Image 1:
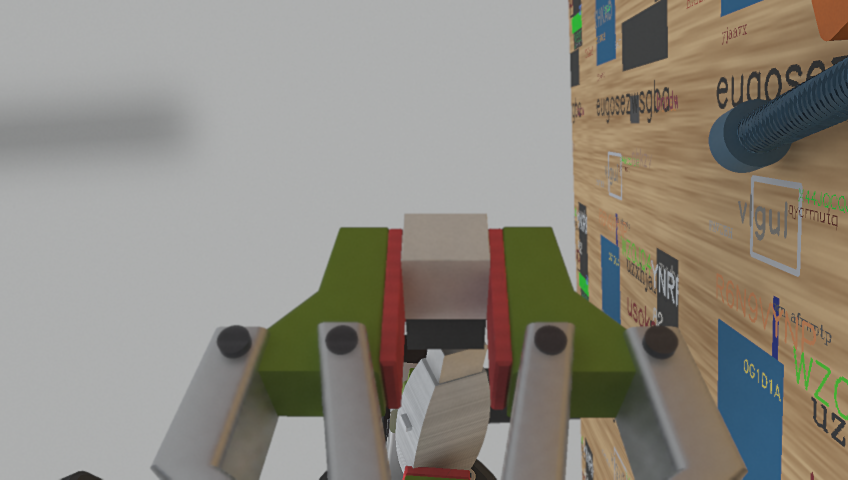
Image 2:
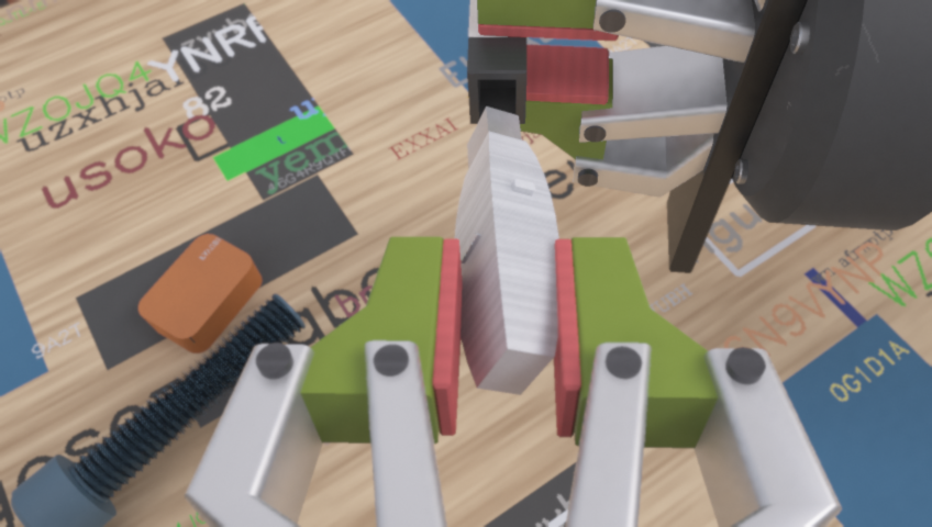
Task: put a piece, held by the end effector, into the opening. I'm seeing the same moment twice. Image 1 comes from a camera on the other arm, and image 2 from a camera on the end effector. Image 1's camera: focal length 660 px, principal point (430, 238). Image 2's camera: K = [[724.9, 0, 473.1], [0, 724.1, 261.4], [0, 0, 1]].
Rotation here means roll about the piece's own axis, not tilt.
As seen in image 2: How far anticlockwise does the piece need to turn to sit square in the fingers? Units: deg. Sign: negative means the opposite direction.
+23.5
